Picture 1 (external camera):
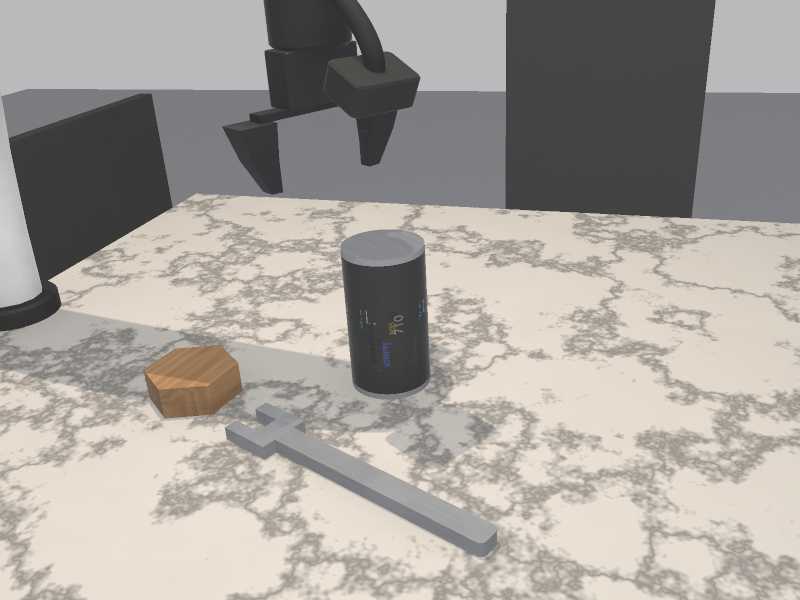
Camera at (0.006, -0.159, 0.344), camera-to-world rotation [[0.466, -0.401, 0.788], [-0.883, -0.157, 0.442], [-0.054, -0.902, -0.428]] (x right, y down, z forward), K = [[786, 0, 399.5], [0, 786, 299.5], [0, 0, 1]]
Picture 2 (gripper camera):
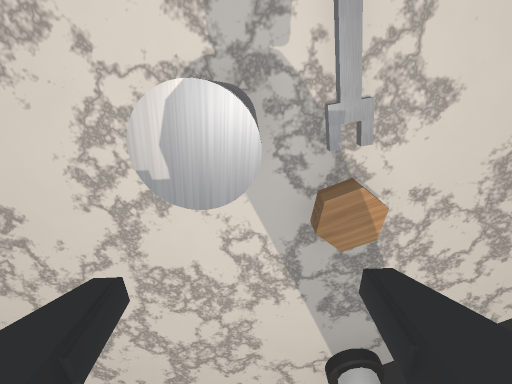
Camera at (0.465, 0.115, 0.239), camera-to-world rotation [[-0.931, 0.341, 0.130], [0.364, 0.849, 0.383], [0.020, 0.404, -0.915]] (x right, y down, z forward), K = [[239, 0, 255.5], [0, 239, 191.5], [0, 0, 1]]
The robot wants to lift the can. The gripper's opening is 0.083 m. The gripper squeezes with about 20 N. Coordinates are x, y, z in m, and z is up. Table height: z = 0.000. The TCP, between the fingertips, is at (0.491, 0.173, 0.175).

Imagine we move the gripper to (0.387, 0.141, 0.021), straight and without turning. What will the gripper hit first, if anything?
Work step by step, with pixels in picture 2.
Path of the gripper's tip: (244, 284) to (348, 81)
Height above the table: 0.175 m to 0.021 m
After 0.066 m, a finger hits the can at (220, 183).
Answer: The can

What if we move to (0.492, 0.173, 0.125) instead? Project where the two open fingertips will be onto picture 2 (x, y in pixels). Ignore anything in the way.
(168, 218) and (320, 213)

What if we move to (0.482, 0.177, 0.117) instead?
(191, 211) and (334, 206)

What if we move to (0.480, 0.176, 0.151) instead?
(175, 245) and (362, 238)

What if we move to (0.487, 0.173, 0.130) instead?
(173, 220) and (331, 215)
